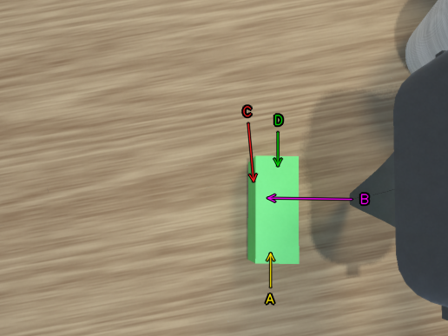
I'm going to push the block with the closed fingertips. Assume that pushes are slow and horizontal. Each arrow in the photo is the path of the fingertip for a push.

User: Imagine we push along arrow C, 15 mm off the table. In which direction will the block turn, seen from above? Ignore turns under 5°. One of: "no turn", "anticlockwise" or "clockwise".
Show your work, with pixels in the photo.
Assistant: The push goes from [248, 123] to [253, 181].
In the photo, it goes mostly down.
The center of mass is at [272, 210].
The push's line passes left of the center of mass.
Pushing down, left of the center of mass, turns it counterclockwise.
Answer: anticlockwise
